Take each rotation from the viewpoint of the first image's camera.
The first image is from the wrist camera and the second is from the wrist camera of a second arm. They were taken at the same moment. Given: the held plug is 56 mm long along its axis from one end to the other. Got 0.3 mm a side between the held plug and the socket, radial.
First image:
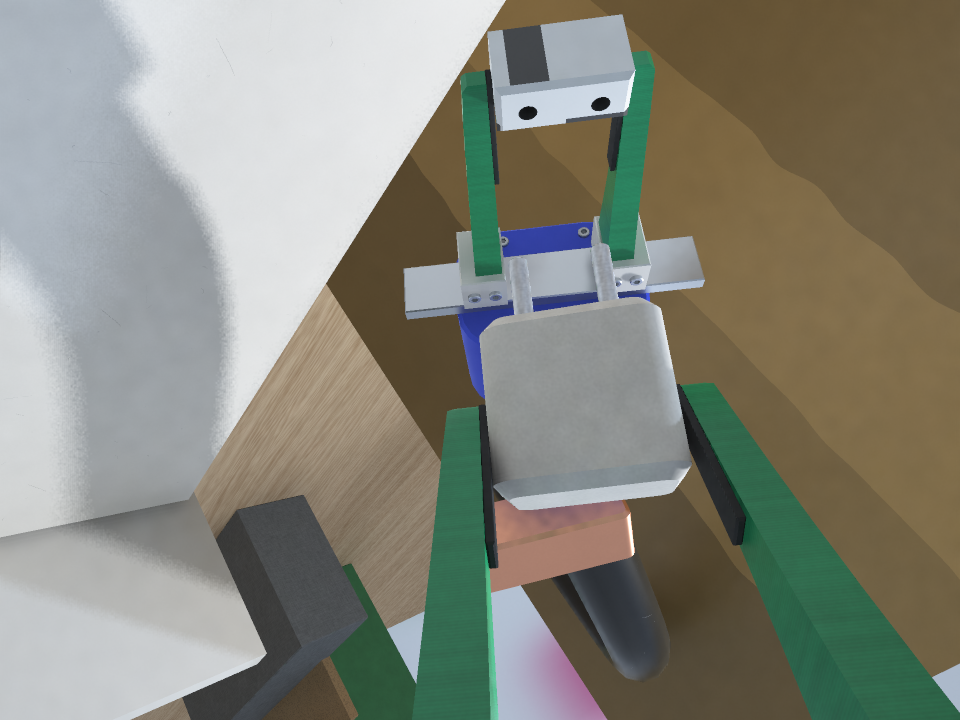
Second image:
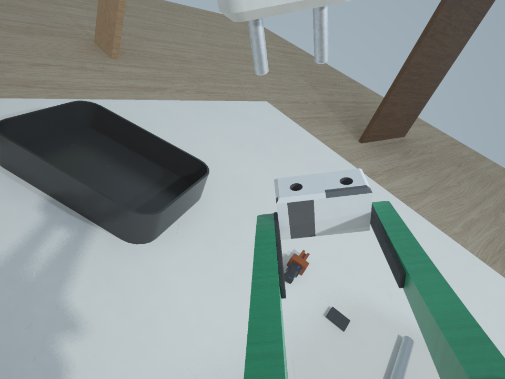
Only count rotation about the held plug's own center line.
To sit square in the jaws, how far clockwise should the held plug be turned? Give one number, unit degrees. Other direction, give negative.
6.2
